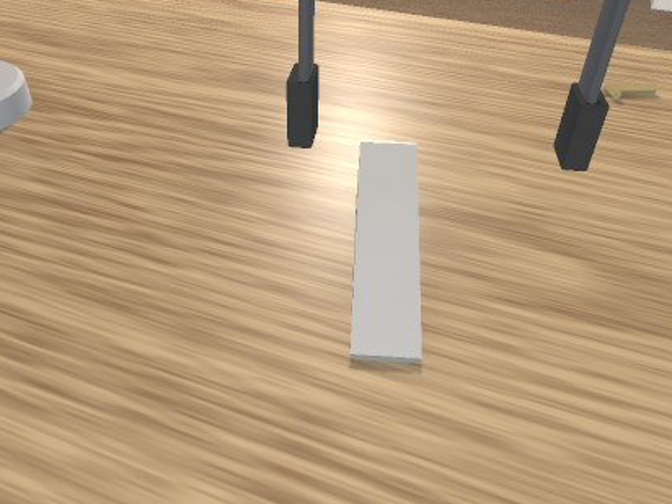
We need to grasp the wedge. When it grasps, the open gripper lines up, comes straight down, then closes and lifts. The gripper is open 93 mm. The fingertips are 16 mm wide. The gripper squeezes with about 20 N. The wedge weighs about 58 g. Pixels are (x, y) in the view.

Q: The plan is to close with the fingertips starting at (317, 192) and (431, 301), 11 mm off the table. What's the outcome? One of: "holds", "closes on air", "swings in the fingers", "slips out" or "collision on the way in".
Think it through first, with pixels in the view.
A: Way in: clear.
The fingers overlap it by 18 mm from their tips.
They meet a corner or a slope.
That's too steep for friction to hold.
Answer: slips out
